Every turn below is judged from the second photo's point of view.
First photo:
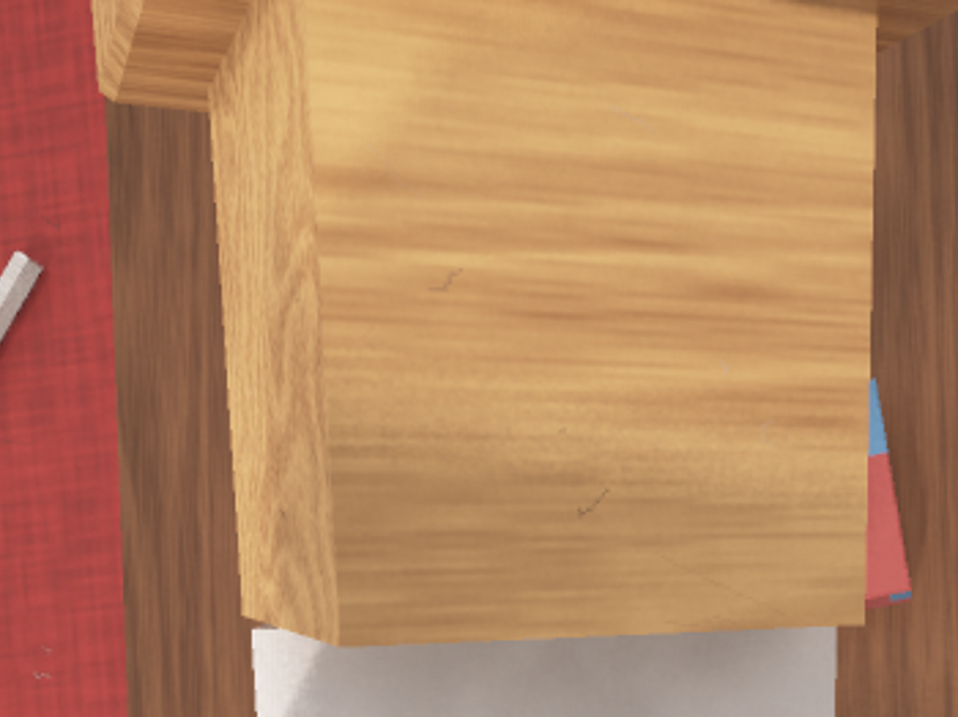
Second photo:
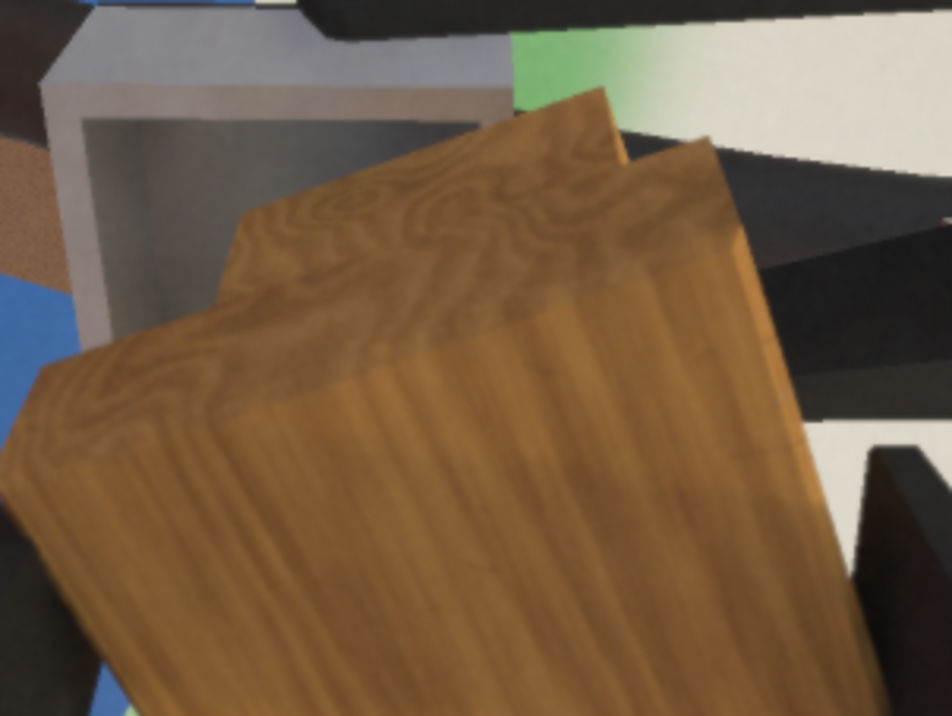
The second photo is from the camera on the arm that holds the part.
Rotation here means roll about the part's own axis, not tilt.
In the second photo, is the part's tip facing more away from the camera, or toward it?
away
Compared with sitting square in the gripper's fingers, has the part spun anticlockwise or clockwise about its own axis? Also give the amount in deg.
20 degrees anticlockwise
